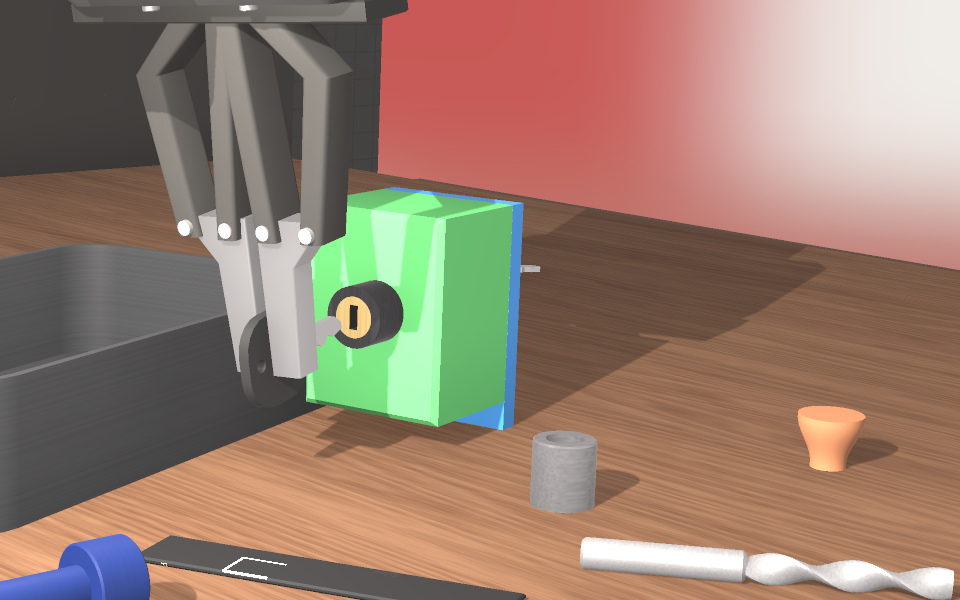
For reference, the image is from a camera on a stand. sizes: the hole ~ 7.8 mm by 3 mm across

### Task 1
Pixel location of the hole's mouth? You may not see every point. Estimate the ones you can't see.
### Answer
x=353, y=317
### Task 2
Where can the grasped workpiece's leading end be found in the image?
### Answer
x=338, y=324
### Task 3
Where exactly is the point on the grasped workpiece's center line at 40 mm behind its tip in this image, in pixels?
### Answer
x=259, y=364
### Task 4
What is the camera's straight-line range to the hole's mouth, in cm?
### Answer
60.5 cm
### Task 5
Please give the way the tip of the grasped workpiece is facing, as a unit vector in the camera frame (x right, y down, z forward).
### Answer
[0.51, -0.28, 0.81]
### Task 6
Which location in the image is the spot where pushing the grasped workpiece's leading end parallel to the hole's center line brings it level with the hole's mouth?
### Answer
x=354, y=320
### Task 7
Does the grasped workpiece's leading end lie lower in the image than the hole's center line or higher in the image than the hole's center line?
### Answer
lower
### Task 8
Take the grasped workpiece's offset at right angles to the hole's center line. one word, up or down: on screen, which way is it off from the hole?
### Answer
down
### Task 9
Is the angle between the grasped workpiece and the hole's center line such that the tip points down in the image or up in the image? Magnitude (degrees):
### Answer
up, 7.4°
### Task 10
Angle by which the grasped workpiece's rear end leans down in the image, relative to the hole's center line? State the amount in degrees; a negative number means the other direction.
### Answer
7.4
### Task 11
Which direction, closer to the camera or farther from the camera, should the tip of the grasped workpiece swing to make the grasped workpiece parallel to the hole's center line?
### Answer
farther
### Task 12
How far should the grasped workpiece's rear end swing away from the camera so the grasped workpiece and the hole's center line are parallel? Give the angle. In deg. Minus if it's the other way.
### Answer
-2.9
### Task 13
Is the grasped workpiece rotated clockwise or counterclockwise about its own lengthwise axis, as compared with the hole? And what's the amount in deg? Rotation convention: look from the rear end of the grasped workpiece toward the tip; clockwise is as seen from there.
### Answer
counterclockwise, 3.6°
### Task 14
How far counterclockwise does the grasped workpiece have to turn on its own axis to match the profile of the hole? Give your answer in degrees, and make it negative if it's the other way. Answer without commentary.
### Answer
-3.6
